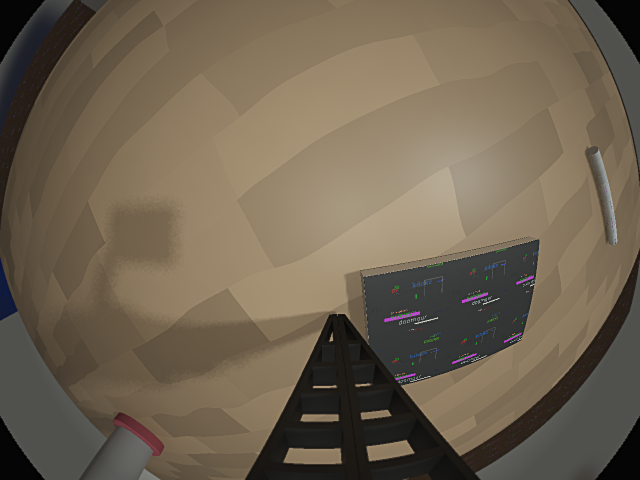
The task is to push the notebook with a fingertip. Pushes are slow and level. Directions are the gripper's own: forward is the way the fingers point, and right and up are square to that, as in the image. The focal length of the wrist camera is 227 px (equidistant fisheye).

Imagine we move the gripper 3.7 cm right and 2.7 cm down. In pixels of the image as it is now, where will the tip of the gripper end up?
[393, 352]

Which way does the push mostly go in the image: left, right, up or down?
right

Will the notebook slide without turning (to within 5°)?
No.

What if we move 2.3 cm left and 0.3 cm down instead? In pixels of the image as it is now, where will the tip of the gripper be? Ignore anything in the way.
[296, 325]

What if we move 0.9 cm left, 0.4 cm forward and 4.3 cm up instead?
[319, 247]
